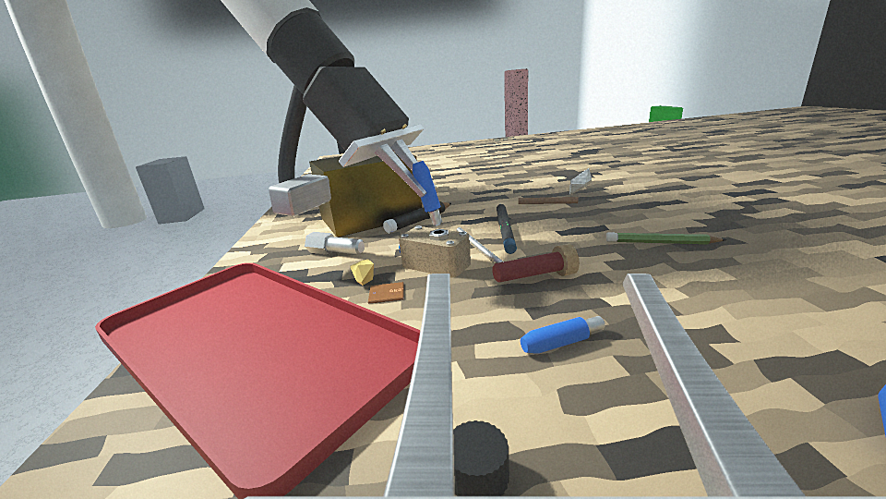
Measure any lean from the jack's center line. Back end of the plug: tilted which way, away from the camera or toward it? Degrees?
Away from the camera, 7°
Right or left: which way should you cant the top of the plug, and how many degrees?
Right, 12 degrees
